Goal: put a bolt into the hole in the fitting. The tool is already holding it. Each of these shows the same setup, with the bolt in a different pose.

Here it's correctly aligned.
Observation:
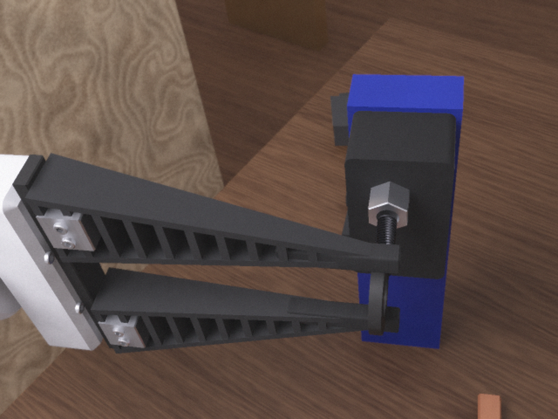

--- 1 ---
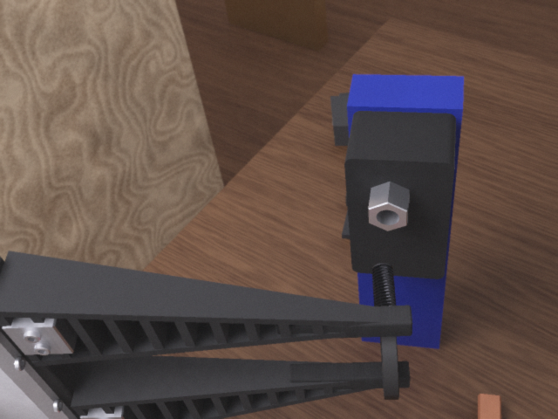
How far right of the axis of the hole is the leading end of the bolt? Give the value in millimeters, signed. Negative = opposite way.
0.2
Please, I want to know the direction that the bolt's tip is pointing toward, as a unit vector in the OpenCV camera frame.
[0.04, -0.77, 0.63]

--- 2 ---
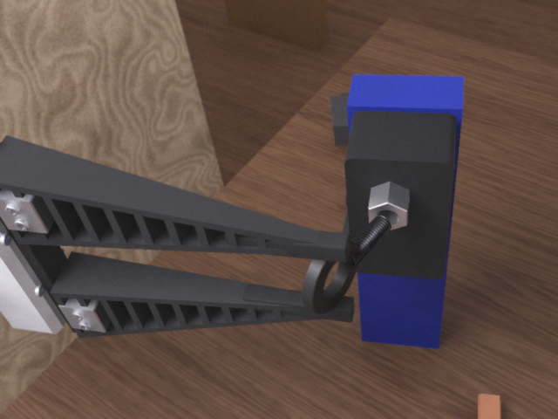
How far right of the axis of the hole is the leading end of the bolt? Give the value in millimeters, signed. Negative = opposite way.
-1.5
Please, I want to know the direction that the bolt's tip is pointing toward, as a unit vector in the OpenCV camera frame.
[0.63, -0.53, 0.56]

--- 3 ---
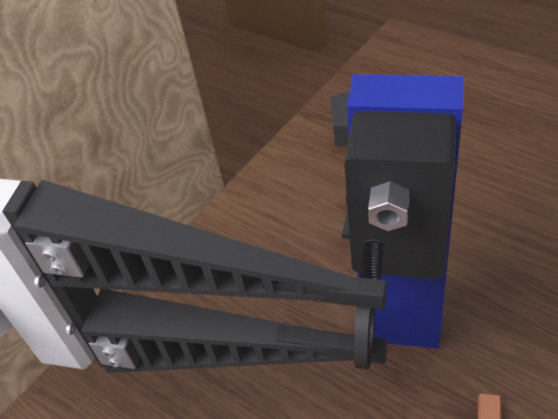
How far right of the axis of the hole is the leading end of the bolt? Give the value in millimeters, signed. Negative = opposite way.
-4.1
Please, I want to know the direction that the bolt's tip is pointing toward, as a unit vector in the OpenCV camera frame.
[0.17, -0.83, 0.53]

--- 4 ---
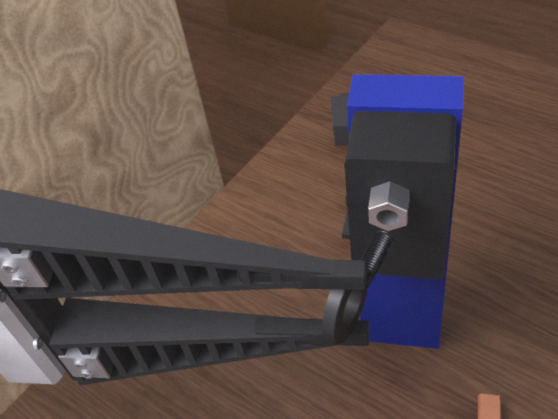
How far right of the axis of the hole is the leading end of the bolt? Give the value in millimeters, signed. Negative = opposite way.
-0.2
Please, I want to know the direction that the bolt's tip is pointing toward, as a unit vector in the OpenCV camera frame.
[0.49, -0.63, 0.60]

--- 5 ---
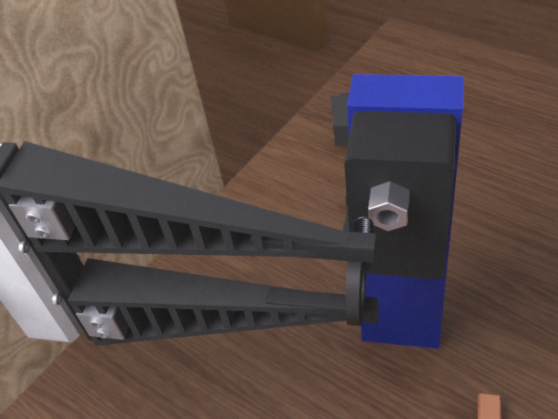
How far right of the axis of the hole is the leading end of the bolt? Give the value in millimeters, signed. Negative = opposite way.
-8.9
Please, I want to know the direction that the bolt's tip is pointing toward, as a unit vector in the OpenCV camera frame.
[0.18, -0.60, 0.78]

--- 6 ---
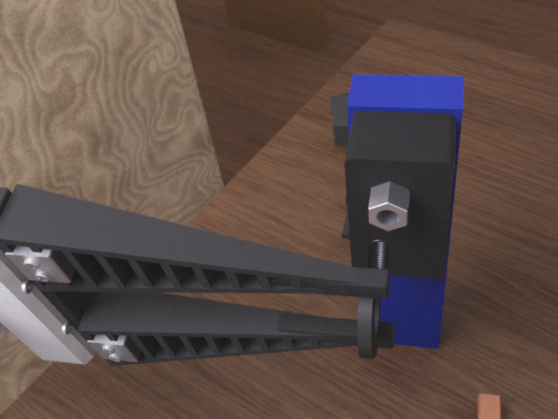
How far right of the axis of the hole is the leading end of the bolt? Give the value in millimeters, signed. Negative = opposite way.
-1.9
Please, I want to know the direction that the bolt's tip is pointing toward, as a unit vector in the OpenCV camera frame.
[0.21, -0.63, 0.75]

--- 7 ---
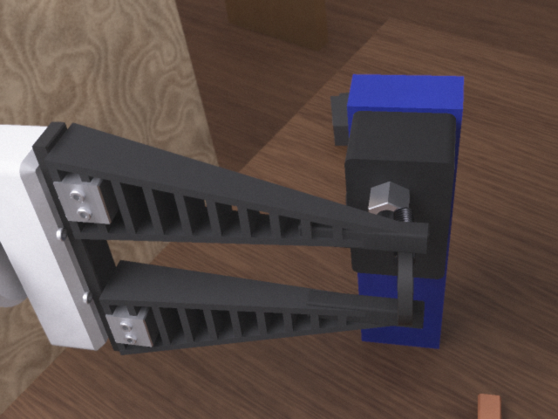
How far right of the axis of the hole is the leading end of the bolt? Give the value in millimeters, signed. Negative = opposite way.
5.8
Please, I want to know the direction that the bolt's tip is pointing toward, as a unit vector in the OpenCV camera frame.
[0.12, -0.67, 0.73]
